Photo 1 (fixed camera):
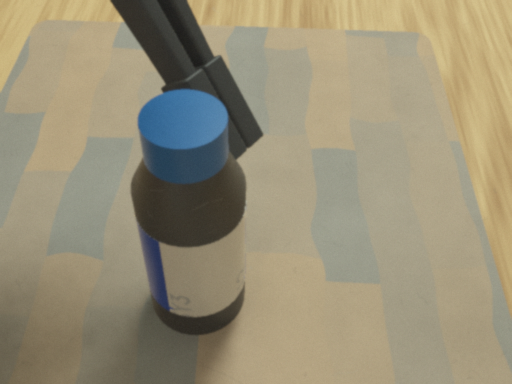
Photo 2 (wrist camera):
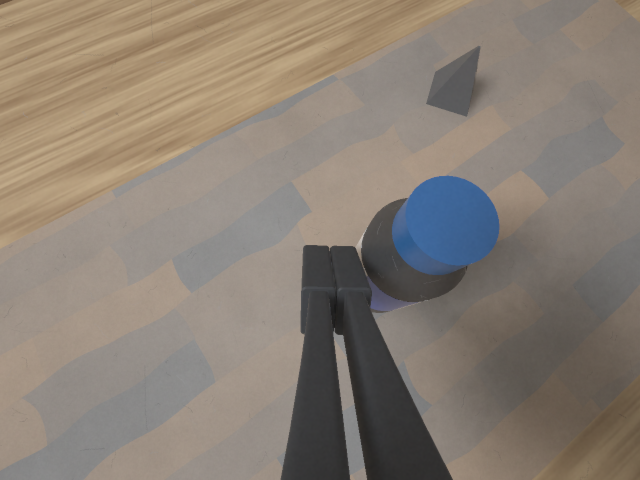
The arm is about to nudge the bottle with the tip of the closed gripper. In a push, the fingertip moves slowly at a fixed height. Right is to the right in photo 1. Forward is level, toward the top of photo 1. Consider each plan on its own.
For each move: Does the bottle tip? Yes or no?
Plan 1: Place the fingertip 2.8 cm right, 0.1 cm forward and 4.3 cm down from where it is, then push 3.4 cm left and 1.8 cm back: No
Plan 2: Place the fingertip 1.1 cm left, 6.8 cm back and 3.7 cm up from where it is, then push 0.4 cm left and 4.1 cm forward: Yes
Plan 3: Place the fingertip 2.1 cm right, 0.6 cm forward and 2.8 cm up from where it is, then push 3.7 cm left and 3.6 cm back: Yes
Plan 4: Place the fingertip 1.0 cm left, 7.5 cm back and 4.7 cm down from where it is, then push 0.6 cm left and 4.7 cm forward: No
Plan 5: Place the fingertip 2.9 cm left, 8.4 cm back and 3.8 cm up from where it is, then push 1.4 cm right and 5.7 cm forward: Yes
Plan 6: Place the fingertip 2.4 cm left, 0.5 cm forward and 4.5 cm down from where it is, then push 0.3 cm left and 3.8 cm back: No
